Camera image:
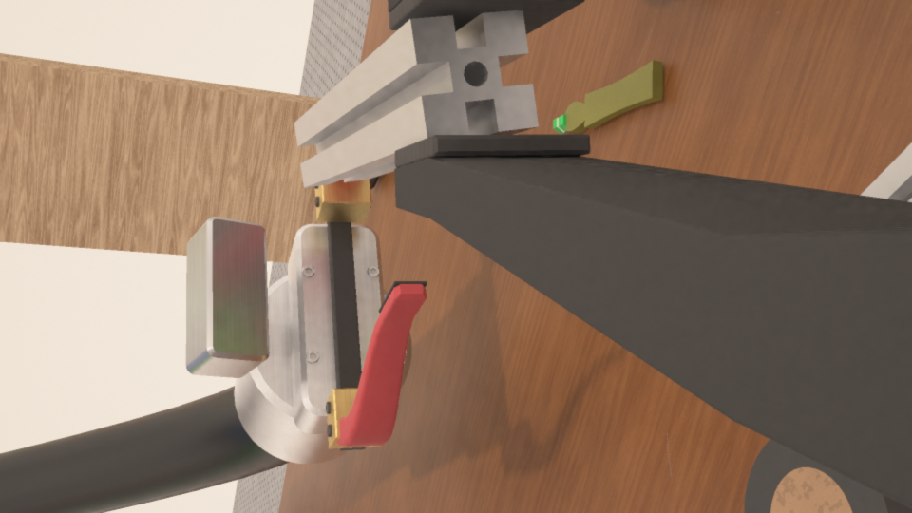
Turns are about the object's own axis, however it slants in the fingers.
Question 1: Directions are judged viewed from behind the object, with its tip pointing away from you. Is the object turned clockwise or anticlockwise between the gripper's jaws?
Anticlockwise

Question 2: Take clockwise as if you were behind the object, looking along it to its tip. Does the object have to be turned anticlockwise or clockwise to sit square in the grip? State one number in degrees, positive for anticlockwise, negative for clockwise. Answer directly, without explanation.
-6

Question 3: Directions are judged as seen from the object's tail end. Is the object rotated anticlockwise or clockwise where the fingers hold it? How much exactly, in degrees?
6 degrees anticlockwise
